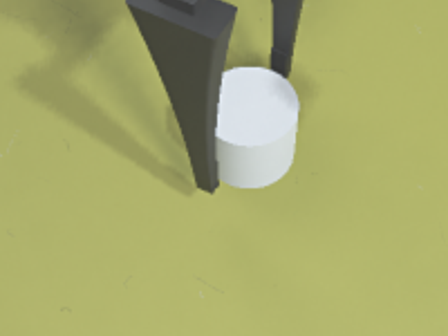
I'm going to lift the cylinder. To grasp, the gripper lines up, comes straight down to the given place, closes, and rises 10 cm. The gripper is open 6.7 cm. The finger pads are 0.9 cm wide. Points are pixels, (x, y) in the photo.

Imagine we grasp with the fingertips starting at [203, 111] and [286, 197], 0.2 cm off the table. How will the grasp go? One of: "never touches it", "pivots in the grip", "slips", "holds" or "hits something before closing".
holds
